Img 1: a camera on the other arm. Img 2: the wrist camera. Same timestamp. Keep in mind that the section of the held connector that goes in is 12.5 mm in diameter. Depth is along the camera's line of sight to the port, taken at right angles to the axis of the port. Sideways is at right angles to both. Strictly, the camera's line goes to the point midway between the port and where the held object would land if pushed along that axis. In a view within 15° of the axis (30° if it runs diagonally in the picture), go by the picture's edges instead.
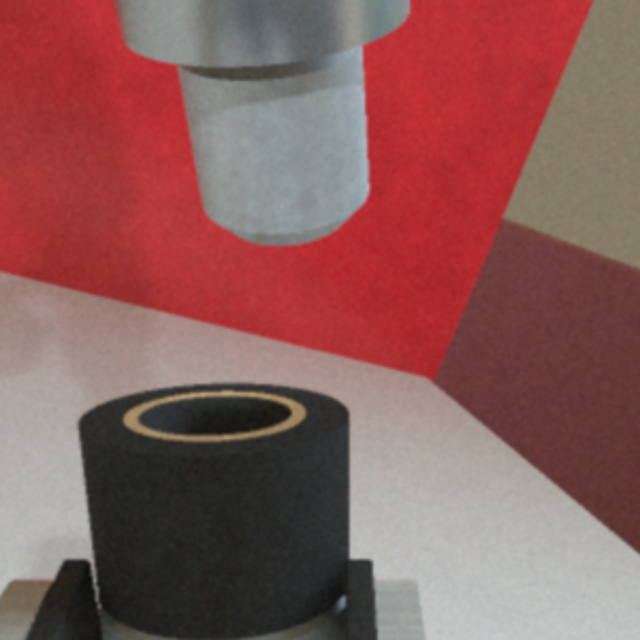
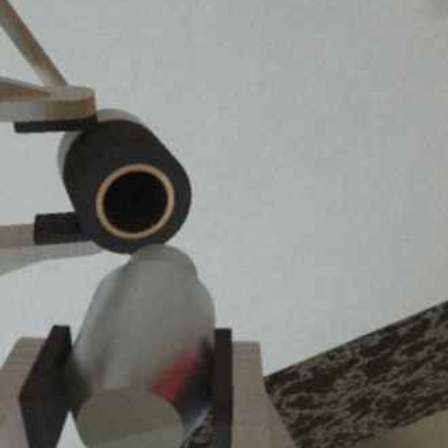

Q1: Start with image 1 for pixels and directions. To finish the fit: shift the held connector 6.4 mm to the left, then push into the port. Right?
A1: No. Swing the held connector's back end 5.6 degrees to the right and 21.7 degrees away from the viewer, pivoting on its leading end. Then make that move, and push it straight in.
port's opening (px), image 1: [215, 414]
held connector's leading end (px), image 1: [288, 218]
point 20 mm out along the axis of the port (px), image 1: [200, 153]
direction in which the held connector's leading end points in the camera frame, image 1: [0.07, 0.72, 0.69]
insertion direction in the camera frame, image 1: [0.01, 0.93, 0.37]
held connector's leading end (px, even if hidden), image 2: [162, 272]
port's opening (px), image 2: [135, 202]
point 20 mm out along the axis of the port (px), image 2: [167, 252]
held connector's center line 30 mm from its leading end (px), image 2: [139, 382]
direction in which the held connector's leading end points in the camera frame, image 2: [0.02, -0.51, 0.86]
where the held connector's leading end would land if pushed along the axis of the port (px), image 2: [139, 232]
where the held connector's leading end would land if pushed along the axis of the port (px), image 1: [293, 413]

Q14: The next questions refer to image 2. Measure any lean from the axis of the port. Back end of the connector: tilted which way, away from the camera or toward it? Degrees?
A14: Toward the camera, 13.1°

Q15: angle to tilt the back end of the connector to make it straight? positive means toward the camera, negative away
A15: -13.1°
